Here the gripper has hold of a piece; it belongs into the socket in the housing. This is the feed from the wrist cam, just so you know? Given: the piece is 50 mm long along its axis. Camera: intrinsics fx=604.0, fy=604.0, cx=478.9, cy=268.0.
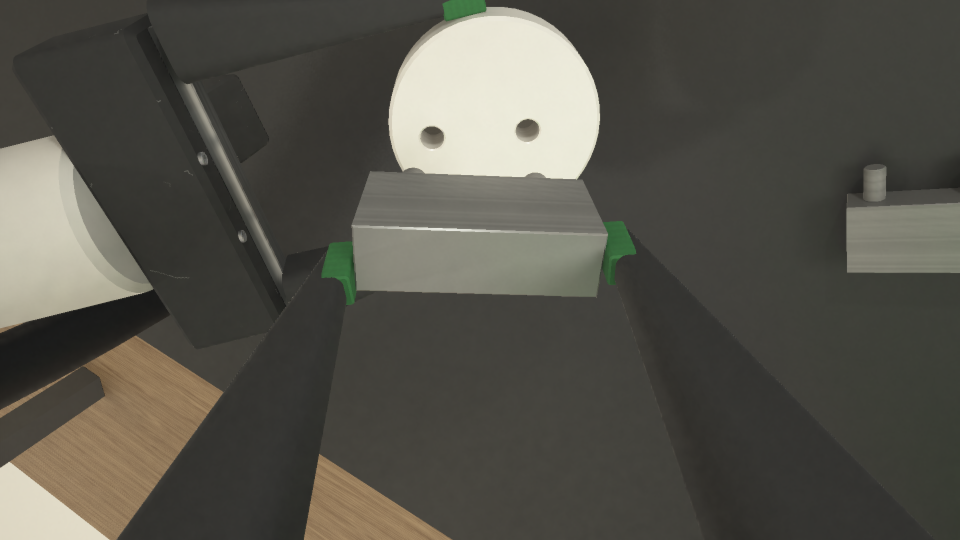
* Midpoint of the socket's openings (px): [479, 134]
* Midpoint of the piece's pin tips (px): [474, 182]
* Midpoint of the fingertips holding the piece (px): [477, 245]
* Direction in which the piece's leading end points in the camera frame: [-0.03, -0.50, 0.86]
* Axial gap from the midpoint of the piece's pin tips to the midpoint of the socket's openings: 53.5 mm
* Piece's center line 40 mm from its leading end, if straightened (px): [479, 253]
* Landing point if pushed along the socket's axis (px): [469, 120]

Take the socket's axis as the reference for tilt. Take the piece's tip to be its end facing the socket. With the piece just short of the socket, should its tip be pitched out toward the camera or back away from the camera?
Out toward the camera

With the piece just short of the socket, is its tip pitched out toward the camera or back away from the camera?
Back away from the camera

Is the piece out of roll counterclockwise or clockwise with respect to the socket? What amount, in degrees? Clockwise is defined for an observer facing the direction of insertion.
Clockwise, 6.8°

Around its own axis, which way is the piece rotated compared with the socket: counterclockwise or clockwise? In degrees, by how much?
Clockwise, 6.8°

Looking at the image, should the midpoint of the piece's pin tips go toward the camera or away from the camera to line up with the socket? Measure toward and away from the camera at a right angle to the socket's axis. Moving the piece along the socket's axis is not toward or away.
Away

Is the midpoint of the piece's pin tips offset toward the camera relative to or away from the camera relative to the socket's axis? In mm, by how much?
Toward, 6.0 mm

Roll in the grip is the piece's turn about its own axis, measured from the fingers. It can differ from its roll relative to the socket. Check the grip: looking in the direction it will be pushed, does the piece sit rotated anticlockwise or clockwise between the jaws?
It sits rotated clockwise between the jaws.

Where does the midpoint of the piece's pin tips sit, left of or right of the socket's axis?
Left

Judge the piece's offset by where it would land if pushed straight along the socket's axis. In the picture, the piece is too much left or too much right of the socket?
Too much left
